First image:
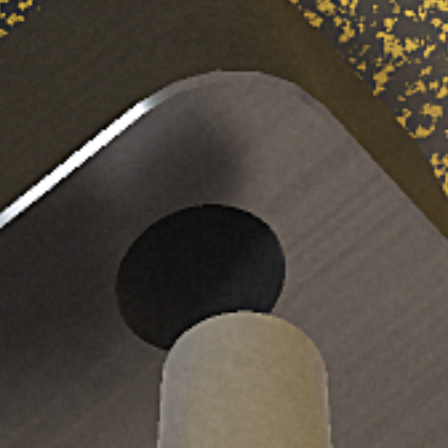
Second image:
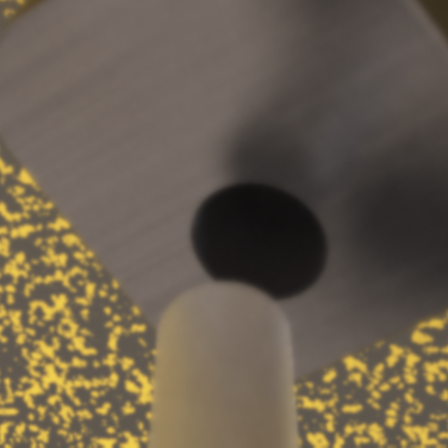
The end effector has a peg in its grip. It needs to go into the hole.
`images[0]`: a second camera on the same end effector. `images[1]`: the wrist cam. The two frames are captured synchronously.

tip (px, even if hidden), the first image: [244, 363]
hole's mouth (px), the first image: [201, 279]
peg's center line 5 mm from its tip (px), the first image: [244, 418]
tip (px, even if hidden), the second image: [223, 324]
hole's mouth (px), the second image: [258, 242]
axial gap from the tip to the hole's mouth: 10.1 mm
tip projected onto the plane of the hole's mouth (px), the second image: [245, 247]
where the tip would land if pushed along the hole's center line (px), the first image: [217, 269]

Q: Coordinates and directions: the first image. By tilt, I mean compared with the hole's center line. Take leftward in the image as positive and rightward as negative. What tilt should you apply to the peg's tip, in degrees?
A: 12°

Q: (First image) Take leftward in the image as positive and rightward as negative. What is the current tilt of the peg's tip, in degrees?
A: -12°

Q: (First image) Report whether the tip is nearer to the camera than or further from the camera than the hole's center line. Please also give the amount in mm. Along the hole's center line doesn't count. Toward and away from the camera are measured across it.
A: 0.4 mm nearer

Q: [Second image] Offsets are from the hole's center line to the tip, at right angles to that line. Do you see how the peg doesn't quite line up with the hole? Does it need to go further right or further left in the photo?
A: It needs to go further right.

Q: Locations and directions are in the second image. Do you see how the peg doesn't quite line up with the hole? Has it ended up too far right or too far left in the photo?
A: It's ended up too far left.
